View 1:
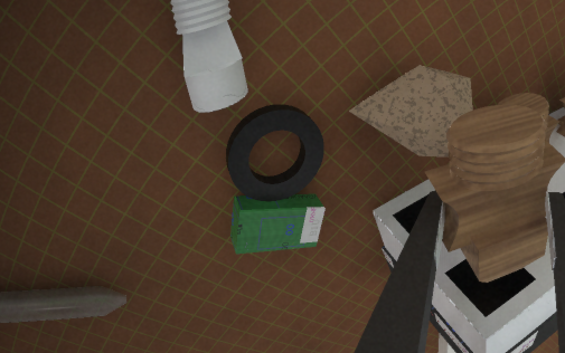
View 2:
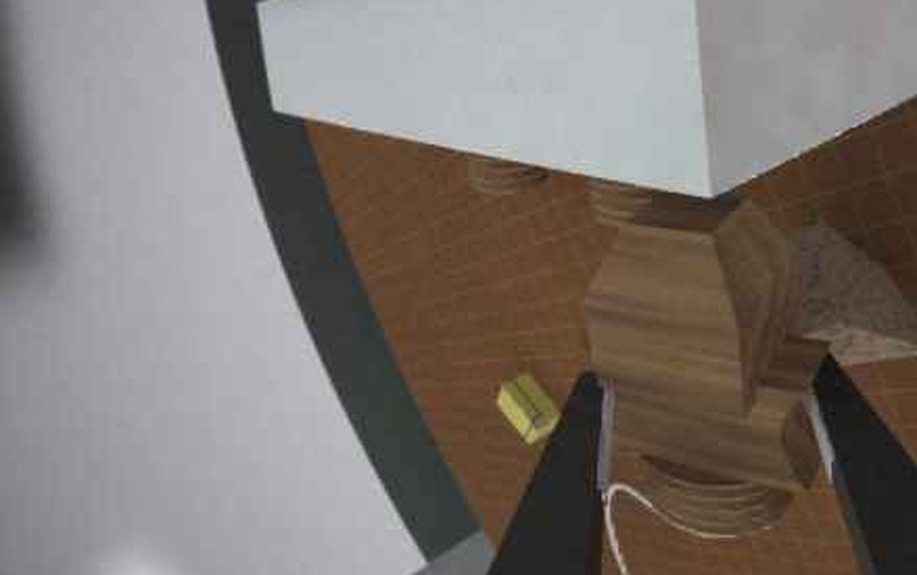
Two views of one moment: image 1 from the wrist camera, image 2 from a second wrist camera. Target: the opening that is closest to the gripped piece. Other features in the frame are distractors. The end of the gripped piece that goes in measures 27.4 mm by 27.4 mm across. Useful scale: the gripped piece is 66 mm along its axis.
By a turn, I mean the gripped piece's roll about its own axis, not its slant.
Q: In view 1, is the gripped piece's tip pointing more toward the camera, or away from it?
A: Away

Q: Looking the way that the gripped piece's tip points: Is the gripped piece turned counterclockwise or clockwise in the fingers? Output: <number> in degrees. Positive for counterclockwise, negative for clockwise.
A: +28
